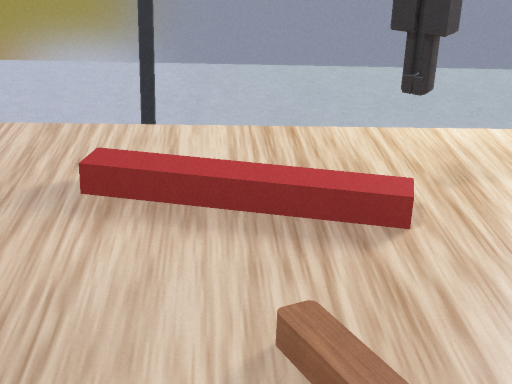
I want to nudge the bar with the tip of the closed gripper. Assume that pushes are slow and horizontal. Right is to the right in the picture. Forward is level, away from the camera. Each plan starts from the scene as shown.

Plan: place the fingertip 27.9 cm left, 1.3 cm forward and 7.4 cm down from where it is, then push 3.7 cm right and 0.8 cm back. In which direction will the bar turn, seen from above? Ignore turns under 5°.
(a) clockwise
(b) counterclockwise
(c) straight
c

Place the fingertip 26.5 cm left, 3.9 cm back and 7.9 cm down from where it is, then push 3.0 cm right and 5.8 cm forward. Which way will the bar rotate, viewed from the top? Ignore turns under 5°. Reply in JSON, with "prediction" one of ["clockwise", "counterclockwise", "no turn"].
{"prediction": "clockwise"}

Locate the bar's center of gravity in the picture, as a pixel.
[244, 185]
